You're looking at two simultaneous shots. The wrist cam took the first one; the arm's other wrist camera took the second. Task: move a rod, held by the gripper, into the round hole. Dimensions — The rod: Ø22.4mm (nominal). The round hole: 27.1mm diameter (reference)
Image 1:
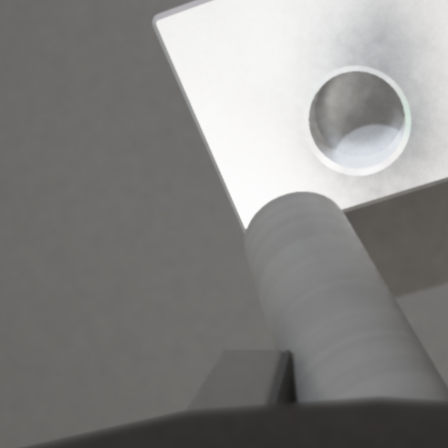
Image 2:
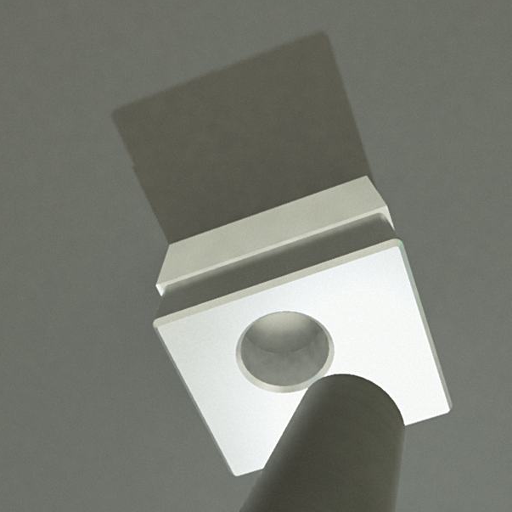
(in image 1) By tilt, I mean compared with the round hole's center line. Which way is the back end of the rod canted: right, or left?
It's canted right.
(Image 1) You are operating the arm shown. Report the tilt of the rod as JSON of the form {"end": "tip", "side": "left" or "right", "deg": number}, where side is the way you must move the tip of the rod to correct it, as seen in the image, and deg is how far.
{"end": "tip", "side": "right", "deg": 21}
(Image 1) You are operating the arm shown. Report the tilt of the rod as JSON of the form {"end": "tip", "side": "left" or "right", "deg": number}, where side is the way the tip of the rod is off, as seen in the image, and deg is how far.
{"end": "tip", "side": "left", "deg": 21}
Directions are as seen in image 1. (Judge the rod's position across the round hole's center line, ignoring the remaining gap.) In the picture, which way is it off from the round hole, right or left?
left
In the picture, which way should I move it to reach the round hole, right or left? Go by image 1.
right
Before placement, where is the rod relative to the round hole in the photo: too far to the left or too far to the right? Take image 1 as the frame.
It's too far to the left.
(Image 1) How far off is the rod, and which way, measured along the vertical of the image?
16.8 mm toward the bottom
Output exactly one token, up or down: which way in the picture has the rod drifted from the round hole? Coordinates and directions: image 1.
down
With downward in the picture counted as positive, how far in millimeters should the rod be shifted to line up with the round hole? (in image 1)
-16.8 mm
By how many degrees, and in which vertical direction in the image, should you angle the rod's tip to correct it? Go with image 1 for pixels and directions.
14° down
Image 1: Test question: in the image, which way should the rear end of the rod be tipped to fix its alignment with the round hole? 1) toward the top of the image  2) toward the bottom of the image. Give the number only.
1
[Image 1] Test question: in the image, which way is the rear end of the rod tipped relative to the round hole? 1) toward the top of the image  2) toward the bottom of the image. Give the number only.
2
